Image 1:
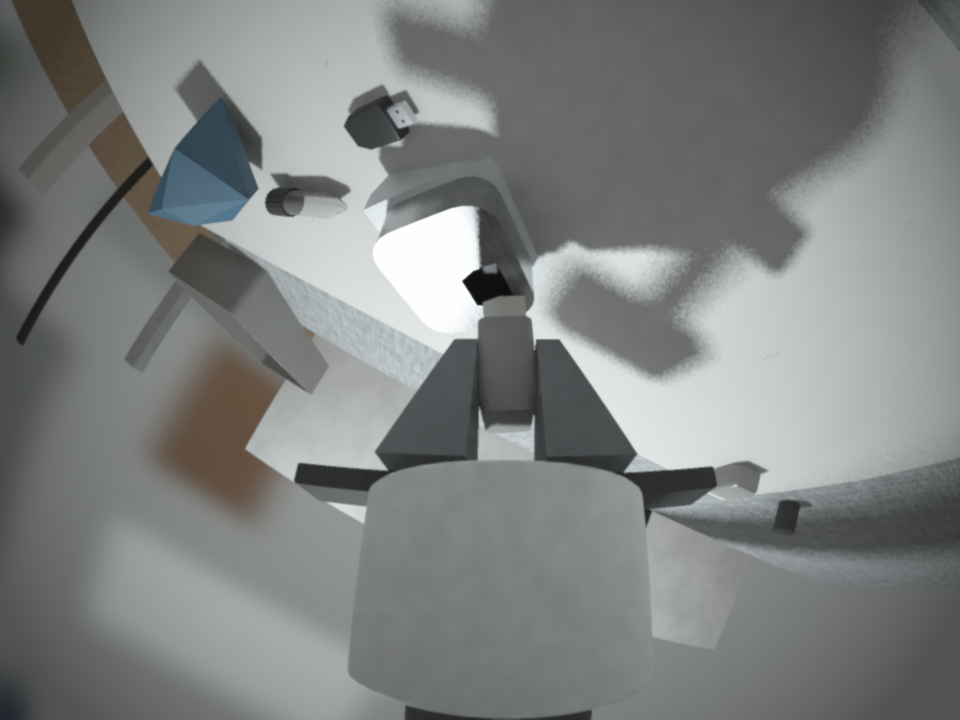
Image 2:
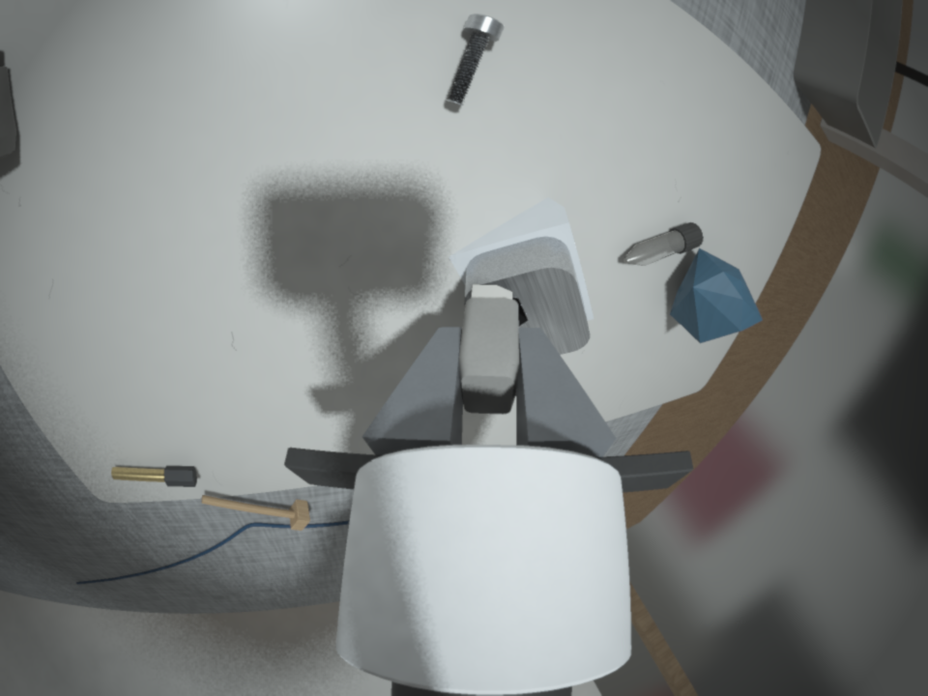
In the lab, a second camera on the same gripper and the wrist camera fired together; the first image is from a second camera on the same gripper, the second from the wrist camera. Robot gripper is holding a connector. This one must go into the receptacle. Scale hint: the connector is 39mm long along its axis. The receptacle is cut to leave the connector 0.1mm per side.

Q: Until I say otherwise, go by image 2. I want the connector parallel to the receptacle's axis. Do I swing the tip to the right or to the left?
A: Left
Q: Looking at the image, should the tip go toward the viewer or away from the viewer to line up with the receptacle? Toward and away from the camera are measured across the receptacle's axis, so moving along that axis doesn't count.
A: Away
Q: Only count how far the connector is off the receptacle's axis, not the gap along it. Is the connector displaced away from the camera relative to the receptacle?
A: No
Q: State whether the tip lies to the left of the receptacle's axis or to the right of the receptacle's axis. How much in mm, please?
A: Left, 4.9 mm
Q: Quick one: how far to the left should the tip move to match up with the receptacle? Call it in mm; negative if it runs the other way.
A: -4.9
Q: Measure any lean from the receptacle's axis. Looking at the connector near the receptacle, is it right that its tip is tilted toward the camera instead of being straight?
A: No
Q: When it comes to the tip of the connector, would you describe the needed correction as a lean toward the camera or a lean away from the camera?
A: Toward
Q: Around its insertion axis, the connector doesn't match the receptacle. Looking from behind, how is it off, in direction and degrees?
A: Clockwise by 20°
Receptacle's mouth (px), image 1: (487, 288)
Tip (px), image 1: (503, 312)
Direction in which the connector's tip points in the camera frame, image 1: [0.00, -0.87, 0.50]
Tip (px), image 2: (492, 305)
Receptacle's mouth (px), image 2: (506, 313)
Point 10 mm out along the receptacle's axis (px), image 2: (506, 334)
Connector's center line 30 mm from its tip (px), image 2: (489, 371)
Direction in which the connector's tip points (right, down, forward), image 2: [0.09, -0.73, 0.67]
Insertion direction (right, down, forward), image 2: [0.05, -0.79, 0.61]
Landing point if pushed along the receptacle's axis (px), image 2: (492, 298)
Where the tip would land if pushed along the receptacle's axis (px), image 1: (503, 305)
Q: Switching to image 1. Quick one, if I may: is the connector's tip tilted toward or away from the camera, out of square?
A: Toward
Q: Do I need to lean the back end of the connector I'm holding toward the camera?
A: Yes.
